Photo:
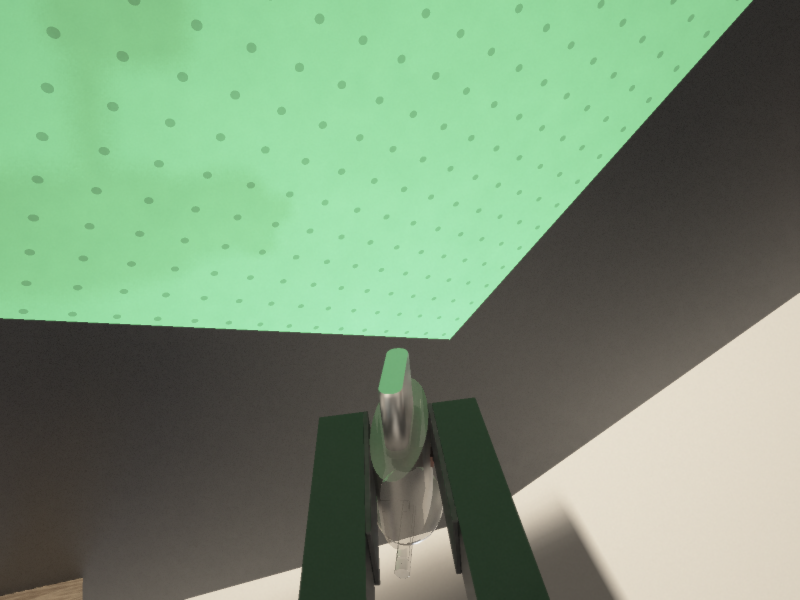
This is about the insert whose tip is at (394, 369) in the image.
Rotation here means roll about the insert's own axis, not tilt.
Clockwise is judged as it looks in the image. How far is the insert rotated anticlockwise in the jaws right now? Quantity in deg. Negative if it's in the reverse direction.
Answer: -11
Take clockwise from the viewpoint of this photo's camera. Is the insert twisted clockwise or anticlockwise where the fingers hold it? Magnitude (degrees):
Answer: clockwise, 11°
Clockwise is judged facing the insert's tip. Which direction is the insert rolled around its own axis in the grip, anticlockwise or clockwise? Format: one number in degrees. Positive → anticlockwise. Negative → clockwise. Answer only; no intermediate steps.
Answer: -11
